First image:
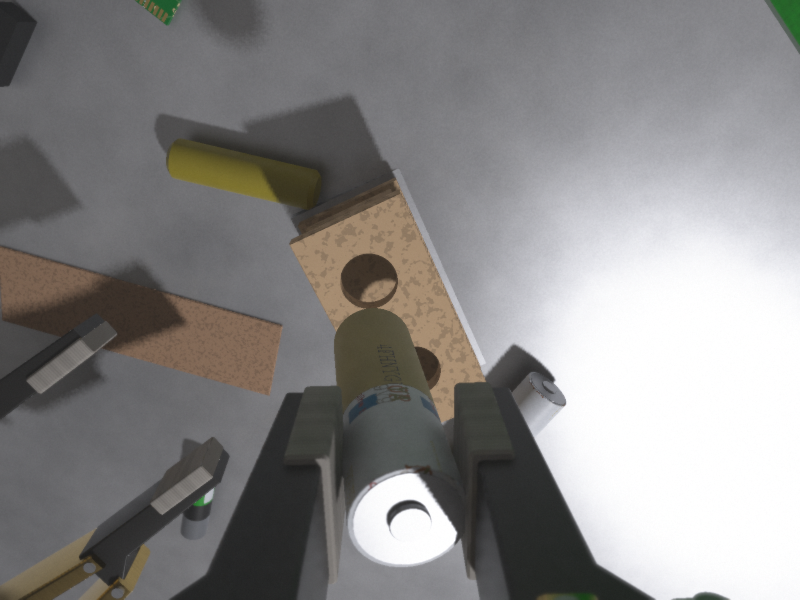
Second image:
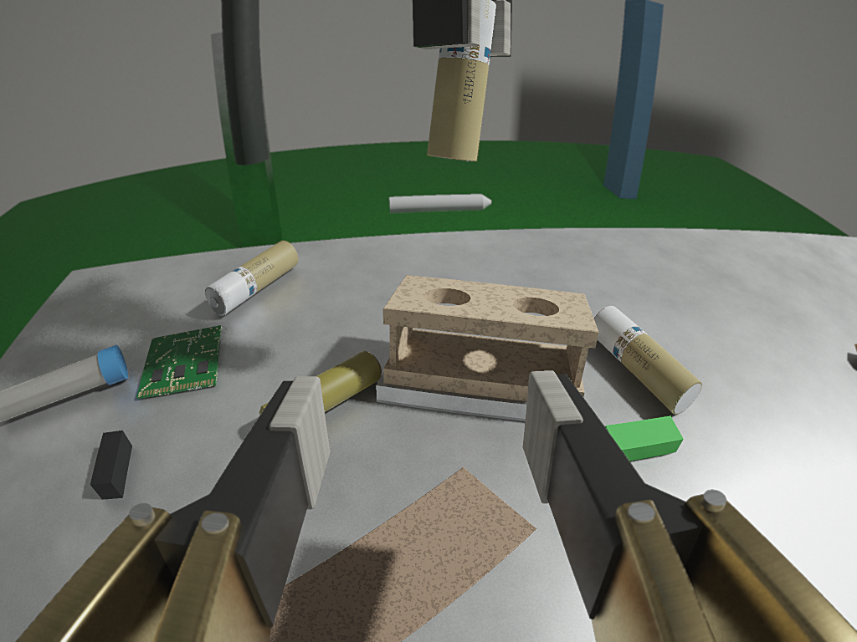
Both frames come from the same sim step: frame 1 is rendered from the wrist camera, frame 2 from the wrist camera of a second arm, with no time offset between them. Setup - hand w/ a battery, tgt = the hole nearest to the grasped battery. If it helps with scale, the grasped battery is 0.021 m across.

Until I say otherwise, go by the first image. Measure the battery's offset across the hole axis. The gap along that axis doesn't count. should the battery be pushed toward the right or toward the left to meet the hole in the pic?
toward the left
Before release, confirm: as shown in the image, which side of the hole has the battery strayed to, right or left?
Right
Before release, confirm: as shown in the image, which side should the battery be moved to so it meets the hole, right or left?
Left
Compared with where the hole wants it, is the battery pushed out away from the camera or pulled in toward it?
Pulled in
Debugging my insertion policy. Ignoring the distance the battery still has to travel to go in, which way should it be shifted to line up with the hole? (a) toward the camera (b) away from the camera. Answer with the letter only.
b
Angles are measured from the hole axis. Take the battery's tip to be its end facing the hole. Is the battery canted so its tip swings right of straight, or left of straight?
Left
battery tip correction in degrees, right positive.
5
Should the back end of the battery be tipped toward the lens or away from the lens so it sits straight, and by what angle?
Toward the lens, 2°
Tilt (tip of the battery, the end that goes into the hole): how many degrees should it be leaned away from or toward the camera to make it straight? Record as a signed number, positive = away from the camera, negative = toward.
2°
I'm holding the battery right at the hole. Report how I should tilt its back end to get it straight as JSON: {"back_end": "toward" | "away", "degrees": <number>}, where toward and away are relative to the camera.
{"back_end": "toward", "degrees": 2}
